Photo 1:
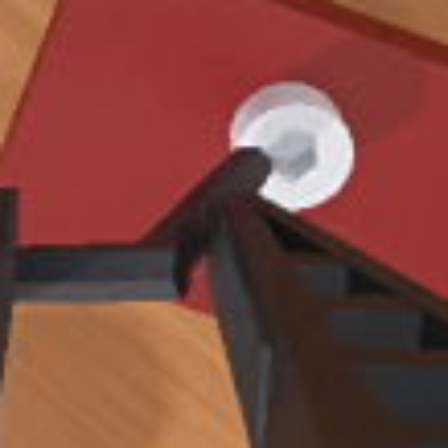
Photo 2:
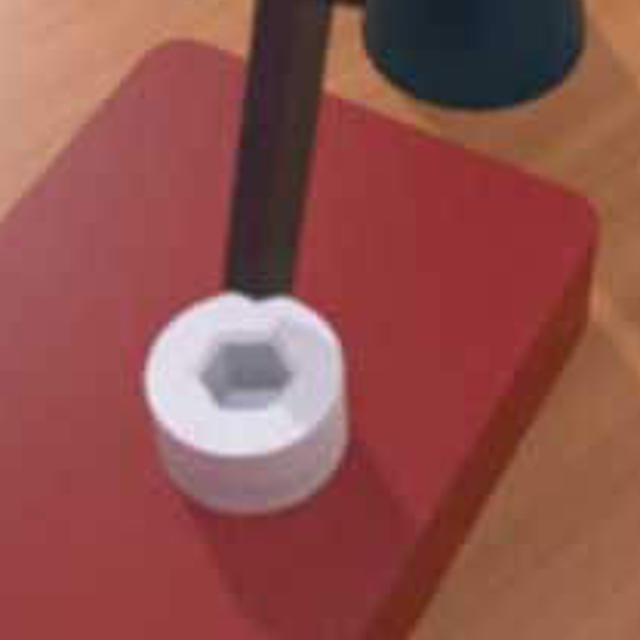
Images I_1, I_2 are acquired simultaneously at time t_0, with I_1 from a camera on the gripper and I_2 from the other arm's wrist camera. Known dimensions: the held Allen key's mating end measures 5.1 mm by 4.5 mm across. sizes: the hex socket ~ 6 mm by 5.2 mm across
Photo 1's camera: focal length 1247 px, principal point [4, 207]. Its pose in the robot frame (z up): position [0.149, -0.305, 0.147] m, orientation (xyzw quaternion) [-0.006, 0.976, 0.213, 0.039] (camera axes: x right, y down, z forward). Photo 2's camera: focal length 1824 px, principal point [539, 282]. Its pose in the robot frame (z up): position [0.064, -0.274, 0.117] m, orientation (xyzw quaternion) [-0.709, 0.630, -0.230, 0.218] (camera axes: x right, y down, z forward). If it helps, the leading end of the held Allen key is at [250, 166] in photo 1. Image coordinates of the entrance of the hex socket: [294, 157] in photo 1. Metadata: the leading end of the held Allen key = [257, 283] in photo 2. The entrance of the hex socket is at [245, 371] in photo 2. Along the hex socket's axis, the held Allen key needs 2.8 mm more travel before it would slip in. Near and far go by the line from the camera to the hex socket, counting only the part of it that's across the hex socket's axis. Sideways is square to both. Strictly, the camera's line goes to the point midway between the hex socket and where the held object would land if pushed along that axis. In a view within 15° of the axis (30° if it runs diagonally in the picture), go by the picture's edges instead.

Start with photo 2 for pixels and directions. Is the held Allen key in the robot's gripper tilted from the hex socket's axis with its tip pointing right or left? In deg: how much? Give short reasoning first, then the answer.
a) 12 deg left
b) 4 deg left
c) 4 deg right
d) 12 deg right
Tip at [257, 283]
10 mm back along its center line: [274, 150]
If it were straight, that would be at [245, 182]
The difference has a component of 34.3 px right
At about 16.72 px/mm, that's 34.3 / 16.72 = 2.1 mm
Its rear end leans asin(2.1 / 10) = 12° that way, so its tip points left
Answer: a
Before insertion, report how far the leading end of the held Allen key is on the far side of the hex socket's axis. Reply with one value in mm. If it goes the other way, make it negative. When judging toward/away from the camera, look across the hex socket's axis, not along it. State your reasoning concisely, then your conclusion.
Photo 2: tip at [257, 283], hex socket at [245, 371]
Photo 1: tip at [250, 166], hex socket at [294, 157]
Let g be the gap along the axis, d the offset away from photo 2's camera, and s the offset to the right in photo 2
s ≈ 1.5 mm
In photo 2 it looks 5.5 mm out along the axis: 0.56 g + 0.83 d - 0.01 s = 5.5
In photo 1 it looks -4.6 mm across the axis (right is positive): -1.0 d + 0.09 s = -4.6
Solving: g = 2.8 mm, d = 4.7 mm
Answer: 4.7
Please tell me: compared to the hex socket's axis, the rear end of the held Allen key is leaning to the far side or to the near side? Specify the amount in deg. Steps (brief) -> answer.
Tip at [257, 283]
10 mm back along its center line: [274, 150]
If it were straight, that would be at [245, 182]
The difference has a component of 35.7 px to the far side
At about 12.66 px/mm, that's 35.7 / 12.66 = 2.8 mm
Its rear end leans asin(2.8 / 10) = 16° that way, so its tip points to the near side
Answer: Far side, 16 deg
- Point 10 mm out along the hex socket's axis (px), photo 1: [307, 194]
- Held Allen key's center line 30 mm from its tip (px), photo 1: [169, 252]
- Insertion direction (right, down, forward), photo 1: [0.08, -0.42, 0.91]
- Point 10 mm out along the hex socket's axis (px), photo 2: [231, 276]
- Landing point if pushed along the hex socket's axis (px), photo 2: [260, 309]
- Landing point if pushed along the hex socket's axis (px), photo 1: [248, 156]
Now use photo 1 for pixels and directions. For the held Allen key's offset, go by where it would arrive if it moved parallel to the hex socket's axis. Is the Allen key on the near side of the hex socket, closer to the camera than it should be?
Yes
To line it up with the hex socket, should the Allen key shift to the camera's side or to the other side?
the other side
